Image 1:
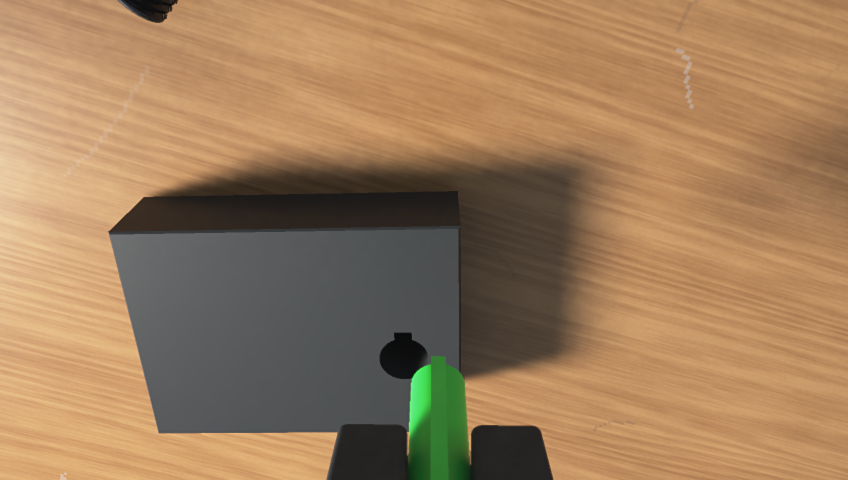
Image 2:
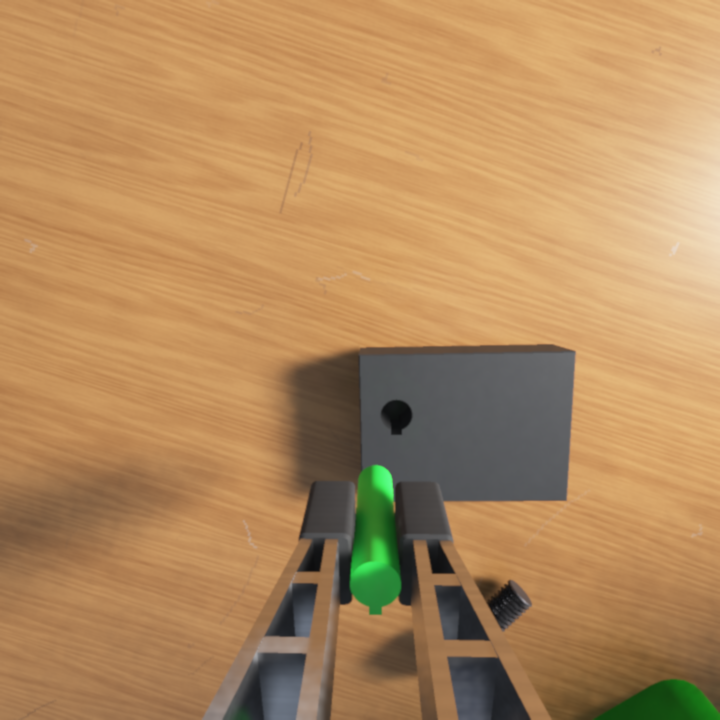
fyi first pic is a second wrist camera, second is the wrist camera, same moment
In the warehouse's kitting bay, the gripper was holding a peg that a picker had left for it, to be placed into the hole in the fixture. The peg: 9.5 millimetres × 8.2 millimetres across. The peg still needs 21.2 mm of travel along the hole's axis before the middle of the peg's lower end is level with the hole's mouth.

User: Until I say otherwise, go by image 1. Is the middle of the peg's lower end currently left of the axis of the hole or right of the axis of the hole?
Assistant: right
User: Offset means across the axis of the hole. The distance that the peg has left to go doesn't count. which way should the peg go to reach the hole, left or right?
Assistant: left
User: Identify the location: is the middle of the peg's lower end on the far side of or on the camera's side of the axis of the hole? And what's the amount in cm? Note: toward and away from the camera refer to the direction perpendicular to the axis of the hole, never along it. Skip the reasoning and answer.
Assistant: 1.08 cm to the camera's side
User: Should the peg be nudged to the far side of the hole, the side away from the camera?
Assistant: Yes
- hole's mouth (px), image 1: (404, 359)
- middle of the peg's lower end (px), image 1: (438, 385)
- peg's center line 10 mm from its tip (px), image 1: (438, 430)
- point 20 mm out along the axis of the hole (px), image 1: (399, 433)
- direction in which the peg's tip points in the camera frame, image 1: [0.03, -0.43, 0.90]
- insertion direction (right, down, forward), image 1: [0.03, -0.43, 0.90]
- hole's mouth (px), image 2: (396, 415)
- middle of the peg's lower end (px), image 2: (374, 481)
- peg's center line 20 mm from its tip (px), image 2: (375, 525)
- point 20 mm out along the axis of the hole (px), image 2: (400, 438)
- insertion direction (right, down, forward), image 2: [0.03, -0.16, 0.99]
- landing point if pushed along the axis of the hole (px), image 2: (374, 449)
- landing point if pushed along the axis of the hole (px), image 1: (437, 311)
